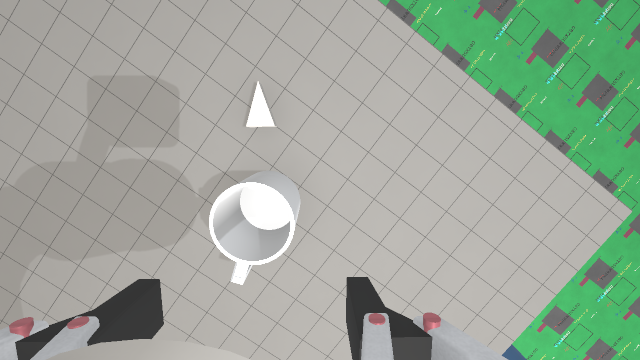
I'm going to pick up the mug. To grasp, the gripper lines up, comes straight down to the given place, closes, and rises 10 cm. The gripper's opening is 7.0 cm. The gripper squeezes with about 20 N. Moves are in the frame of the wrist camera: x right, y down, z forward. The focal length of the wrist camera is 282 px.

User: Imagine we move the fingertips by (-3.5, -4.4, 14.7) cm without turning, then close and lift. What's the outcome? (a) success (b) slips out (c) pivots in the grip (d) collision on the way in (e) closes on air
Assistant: b

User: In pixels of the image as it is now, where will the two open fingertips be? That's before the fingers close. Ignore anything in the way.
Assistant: (214, 182) and (292, 182)

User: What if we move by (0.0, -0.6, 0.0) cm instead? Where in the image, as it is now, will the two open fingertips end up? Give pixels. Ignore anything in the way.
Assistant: (160, 286) and (345, 284)

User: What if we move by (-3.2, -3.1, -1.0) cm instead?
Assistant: (50, 224) and (255, 222)

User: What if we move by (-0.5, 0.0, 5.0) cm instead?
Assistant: (202, 263) and (328, 262)

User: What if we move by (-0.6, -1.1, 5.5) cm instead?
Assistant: (206, 240) and (327, 239)

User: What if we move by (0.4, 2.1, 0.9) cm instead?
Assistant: (184, 345) and (354, 343)
